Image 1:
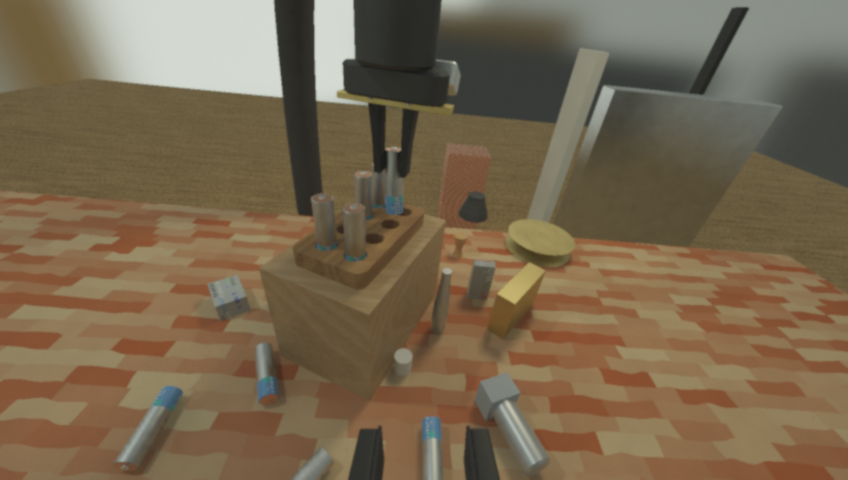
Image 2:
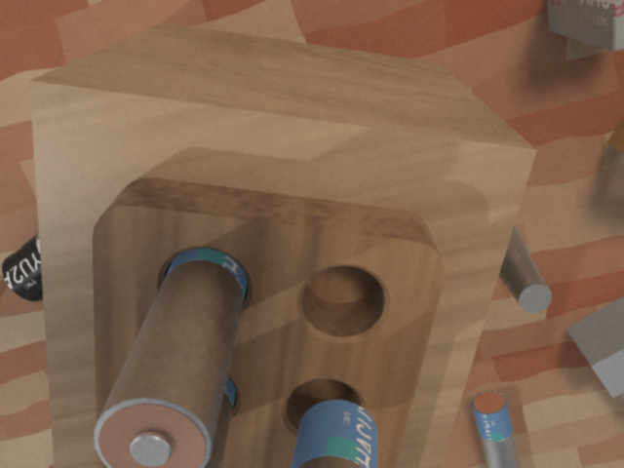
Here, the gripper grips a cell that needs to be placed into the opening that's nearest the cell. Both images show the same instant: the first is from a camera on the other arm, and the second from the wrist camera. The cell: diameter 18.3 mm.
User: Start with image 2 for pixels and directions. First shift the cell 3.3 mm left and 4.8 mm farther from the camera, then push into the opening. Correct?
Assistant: No. Swing the cell's rear end 5° right and 7° farther from the camera, pivoting on its tip. Then make that move, and guide it straight in.
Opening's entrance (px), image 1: [389, 223]
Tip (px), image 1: [394, 211]
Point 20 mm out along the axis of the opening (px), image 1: [390, 207]
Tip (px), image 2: [338, 433]
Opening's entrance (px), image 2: [323, 412]
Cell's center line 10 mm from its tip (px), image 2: [335, 461]
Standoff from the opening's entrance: 12.6 mm
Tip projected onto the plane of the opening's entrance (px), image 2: [336, 396]
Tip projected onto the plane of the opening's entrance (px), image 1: [394, 222]
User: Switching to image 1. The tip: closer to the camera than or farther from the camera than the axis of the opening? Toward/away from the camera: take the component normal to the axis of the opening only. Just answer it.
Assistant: Farther
